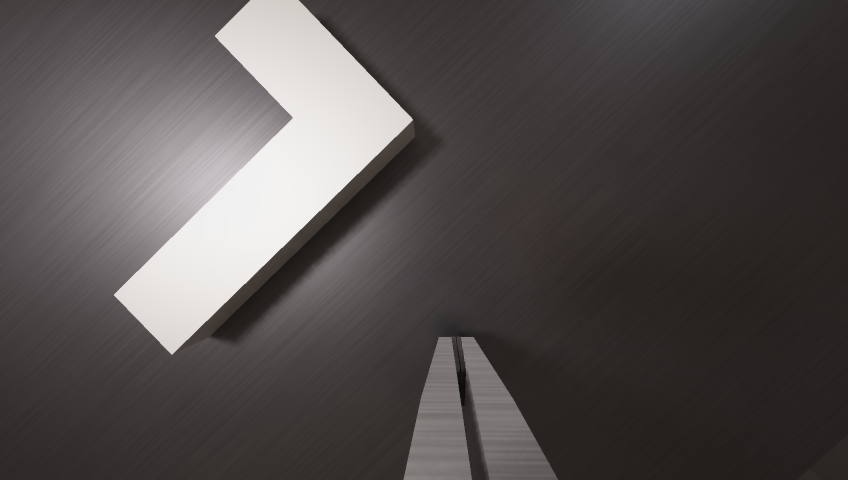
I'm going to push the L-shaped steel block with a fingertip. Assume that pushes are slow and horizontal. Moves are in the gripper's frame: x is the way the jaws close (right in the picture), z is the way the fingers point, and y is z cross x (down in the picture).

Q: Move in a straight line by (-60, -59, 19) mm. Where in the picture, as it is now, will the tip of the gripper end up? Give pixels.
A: (291, 183)

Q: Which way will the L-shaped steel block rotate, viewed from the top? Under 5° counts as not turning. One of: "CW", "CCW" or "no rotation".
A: no rotation
